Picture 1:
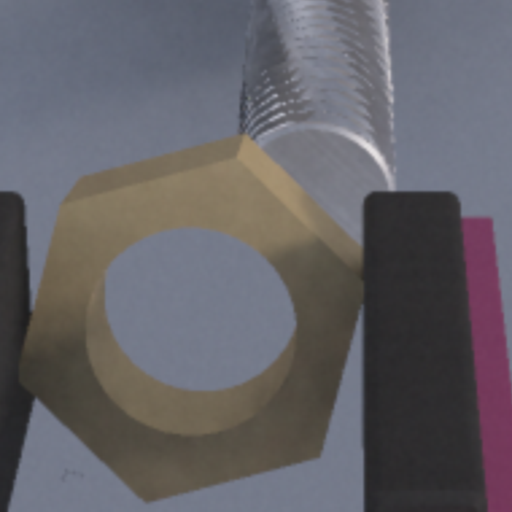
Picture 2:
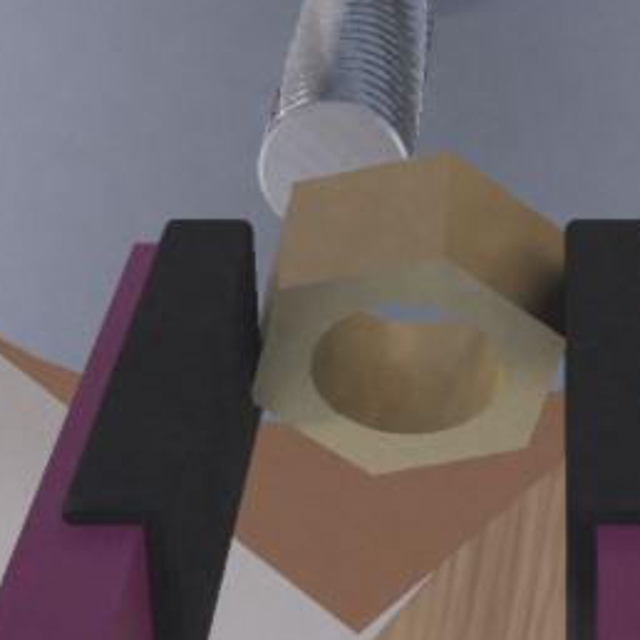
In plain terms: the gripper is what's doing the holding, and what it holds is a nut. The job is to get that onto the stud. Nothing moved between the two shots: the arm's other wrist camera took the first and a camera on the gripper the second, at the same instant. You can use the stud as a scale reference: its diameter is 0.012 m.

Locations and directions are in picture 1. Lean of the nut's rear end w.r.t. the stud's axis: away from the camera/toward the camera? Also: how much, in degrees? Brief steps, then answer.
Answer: If it were straight, the nut would be seen about 30° from end-on
It's seen about 13° from end-on
Its rear end leans 30 - 13 = 17° toward the camera, so its leading end points away from the camera
So: toward, 17°
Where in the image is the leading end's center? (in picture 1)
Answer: (202, 294)
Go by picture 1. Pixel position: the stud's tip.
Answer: (312, 198)
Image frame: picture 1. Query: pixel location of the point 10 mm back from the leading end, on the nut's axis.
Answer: (191, 331)
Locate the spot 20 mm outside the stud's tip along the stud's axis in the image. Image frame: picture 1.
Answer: (307, 346)
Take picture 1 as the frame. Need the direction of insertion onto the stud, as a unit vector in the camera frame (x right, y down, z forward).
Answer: [0.00, -0.39, 0.92]
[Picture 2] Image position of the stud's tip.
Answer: (334, 173)
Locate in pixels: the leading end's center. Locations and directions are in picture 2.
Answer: (414, 260)
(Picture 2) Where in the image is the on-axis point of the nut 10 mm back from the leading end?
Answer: (406, 369)
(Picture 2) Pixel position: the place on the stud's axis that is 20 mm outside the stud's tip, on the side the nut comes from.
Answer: (304, 304)
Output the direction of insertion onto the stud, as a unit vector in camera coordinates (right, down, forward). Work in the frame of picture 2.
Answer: [0.00, -0.39, 0.92]
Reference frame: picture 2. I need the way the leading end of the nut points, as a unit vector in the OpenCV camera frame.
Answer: [0.00, -0.64, 0.77]
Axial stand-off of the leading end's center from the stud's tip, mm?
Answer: 13.7 mm
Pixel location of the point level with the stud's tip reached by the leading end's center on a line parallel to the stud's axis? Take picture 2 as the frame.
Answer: (425, 174)
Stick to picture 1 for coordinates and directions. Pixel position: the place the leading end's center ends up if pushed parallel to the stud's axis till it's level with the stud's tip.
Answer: (214, 197)
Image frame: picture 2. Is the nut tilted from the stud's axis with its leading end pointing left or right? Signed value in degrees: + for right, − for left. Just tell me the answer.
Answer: -3
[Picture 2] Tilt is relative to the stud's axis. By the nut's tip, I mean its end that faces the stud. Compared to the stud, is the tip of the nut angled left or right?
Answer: Left.
